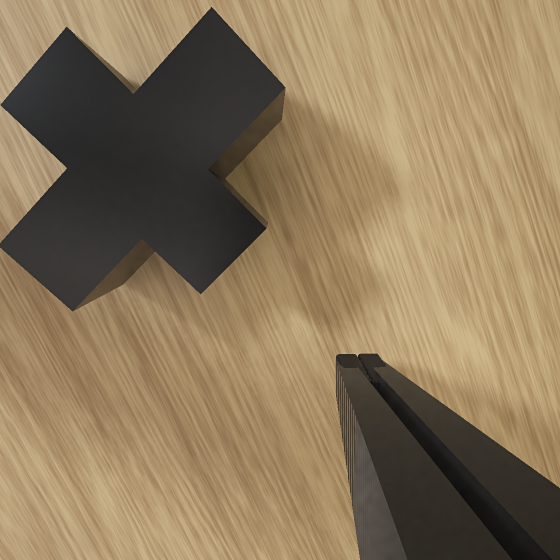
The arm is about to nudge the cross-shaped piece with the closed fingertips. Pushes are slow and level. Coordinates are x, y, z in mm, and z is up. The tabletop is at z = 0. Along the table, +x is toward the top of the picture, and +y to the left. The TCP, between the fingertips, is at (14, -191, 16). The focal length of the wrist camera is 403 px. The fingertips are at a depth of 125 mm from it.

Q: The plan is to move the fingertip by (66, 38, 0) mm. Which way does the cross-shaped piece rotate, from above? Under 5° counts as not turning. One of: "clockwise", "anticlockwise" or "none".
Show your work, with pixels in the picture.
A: The push goes from (356, 372) to (227, 151).
In the picture, it goes mostly up.
The center of mass is at (158, 174).
The push's line passes right of the center of mass.
Pushing up, right of the center of mass, turns it counterclockwise.
Answer: anticlockwise

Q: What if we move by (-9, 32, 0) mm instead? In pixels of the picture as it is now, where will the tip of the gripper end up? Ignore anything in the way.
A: (252, 401)

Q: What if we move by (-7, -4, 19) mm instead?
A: (385, 425)
